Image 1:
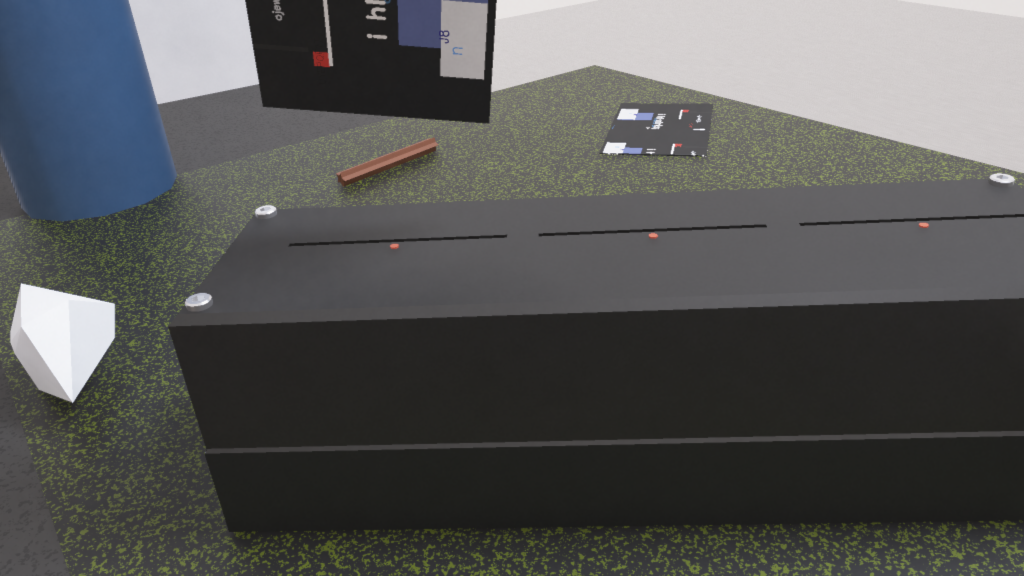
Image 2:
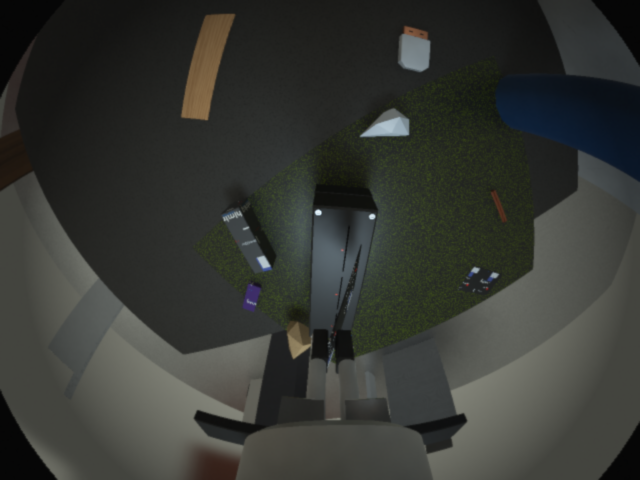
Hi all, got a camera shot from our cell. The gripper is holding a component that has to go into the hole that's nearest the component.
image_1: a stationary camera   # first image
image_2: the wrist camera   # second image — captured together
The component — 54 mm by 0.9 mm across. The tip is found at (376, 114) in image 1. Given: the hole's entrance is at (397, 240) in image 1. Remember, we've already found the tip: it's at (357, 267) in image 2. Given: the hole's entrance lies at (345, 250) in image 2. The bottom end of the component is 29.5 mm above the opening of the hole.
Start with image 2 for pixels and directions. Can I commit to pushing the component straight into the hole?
No. Swing the component's rear end 18° right and 5° closer to the camera, pivoting on its tip. Move the component 8.6 mm left. Then push it straight in.
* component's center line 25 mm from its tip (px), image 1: (371, 18)
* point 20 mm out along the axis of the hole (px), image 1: (385, 164)
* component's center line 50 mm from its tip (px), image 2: (342, 314)
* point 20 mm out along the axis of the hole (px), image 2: (347, 262)
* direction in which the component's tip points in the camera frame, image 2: [0.30, -0.62, 0.72]
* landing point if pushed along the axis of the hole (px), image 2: (354, 248)
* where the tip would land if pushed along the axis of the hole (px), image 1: (393, 226)

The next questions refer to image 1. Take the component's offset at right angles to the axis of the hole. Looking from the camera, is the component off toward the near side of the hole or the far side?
Far side

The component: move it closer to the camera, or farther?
Closer
